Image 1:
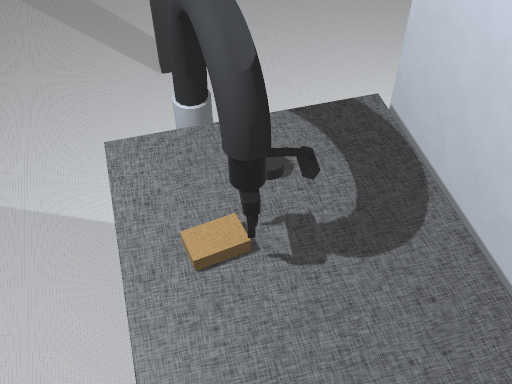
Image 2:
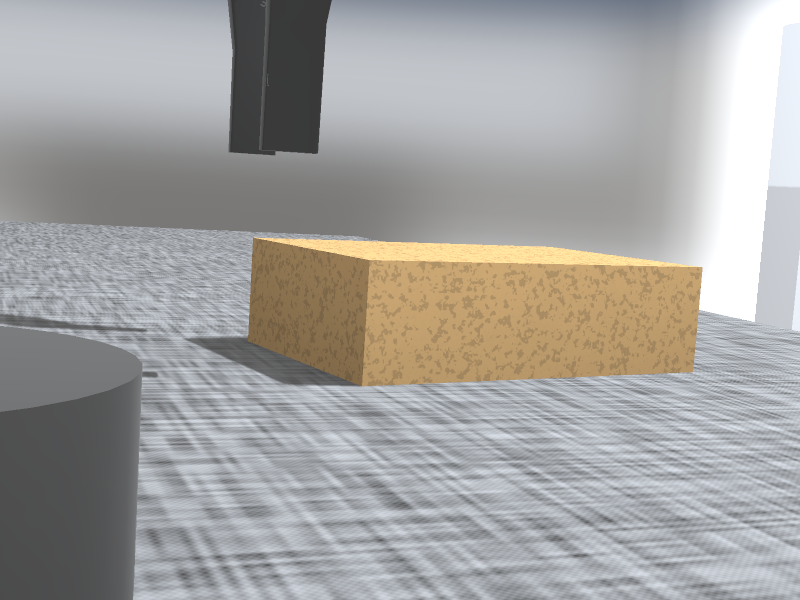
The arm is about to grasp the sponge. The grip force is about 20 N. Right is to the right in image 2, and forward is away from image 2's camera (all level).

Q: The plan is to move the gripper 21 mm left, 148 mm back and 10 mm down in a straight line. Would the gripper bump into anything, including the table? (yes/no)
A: no
